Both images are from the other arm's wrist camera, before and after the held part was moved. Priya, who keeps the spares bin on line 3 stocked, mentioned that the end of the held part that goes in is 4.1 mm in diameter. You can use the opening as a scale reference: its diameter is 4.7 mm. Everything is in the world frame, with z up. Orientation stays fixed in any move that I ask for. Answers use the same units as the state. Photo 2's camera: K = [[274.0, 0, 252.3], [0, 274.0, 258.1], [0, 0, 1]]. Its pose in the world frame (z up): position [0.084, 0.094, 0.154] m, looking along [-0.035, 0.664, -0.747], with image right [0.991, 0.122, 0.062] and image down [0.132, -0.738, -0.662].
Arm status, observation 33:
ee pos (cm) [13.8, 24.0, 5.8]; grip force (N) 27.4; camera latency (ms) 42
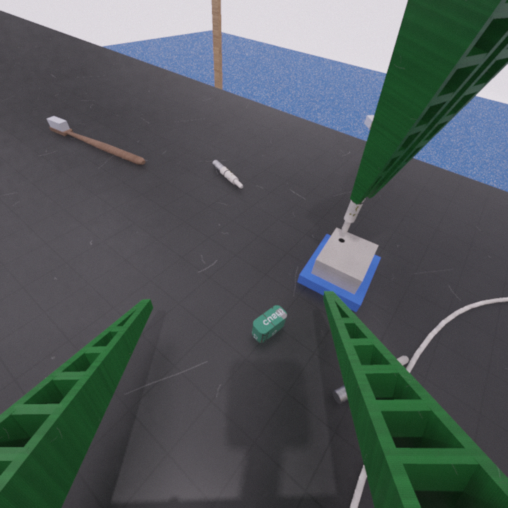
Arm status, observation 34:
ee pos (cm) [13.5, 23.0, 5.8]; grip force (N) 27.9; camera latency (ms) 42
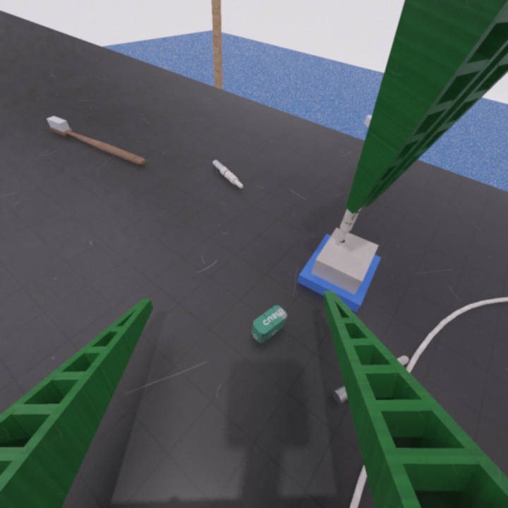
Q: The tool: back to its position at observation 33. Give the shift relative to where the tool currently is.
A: [0.3, 1.0, 0.0]
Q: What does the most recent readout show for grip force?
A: 27.9 N
